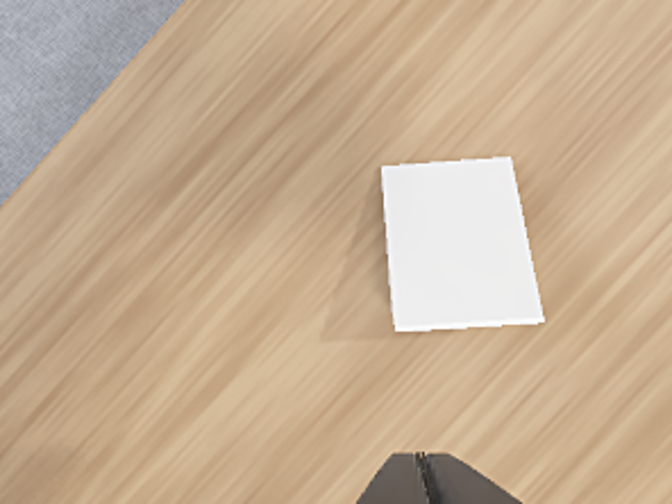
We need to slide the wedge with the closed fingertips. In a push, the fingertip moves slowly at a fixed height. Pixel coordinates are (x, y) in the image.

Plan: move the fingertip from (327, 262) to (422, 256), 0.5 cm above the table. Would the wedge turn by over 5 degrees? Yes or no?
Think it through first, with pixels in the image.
In the image, it goes mostly right.
The center of mass is at (456, 258).
The push's line passes through the center of mass.
Pushing right, through the center of mass, slides it with almost no turn.
Answer: No
